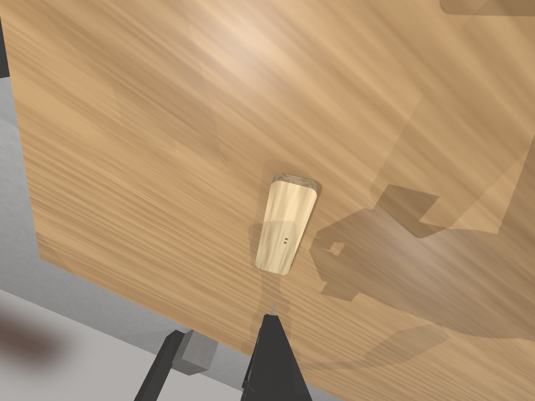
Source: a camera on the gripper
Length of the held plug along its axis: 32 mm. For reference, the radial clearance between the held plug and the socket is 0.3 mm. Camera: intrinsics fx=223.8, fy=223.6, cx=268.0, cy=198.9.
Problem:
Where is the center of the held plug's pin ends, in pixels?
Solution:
(273, 307)
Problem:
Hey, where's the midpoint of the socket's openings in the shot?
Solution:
(285, 241)
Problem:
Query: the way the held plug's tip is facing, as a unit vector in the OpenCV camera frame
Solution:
[0.31, -0.52, 0.80]
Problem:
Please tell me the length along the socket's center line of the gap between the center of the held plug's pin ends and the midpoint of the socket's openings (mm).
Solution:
40.6 mm
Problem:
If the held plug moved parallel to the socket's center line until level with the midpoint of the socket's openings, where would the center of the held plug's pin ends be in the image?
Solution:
(285, 242)
